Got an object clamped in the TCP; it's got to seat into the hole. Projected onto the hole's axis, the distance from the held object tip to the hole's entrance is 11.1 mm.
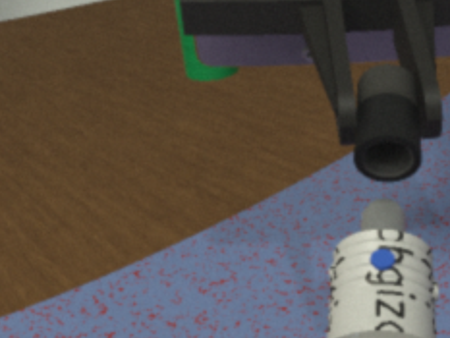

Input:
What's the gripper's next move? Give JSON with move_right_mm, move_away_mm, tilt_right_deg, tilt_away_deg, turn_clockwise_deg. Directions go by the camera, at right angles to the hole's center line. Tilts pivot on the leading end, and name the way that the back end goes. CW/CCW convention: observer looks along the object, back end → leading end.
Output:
{"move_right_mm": 0.8, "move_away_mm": -4.2, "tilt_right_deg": 1, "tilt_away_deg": 0, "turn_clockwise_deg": 0}
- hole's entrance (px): [387, 159]
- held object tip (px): [384, 208]
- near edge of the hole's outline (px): [387, 143]
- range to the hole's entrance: 15.3 cm
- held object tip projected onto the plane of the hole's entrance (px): [384, 172]
